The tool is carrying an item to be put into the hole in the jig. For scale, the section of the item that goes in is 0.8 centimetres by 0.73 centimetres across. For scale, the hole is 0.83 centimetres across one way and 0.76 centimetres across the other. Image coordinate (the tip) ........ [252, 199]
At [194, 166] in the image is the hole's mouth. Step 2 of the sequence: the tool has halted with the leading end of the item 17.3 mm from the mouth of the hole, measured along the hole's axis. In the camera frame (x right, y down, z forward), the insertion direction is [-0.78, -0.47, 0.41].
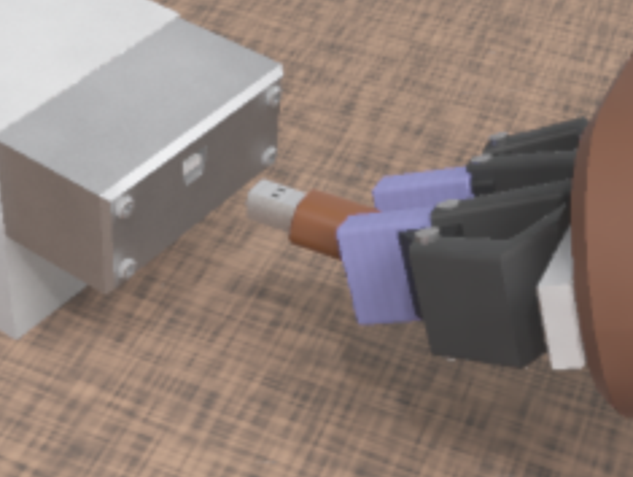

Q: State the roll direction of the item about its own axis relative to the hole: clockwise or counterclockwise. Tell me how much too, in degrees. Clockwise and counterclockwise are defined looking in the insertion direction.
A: Unclear from this view: probably between 21° clockwise and 14° counterclockwise. I'd look again from closer, or from another side.

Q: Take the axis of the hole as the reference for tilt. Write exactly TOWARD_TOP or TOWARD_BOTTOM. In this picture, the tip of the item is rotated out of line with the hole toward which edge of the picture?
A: TOWARD_BOTTOM

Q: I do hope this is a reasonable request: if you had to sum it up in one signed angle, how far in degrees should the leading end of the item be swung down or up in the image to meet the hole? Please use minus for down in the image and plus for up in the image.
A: +8°

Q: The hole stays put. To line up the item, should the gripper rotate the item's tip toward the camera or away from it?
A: Rotate the tip 10° away from the camera.

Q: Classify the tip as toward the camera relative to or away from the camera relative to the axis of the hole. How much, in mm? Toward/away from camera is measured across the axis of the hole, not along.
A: 0.2 mm away
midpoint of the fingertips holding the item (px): [371, 249]
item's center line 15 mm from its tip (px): [313, 219]
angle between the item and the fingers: 26°
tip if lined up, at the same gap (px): [253, 197]
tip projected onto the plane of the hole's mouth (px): [193, 169]
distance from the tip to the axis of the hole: 0.6 mm
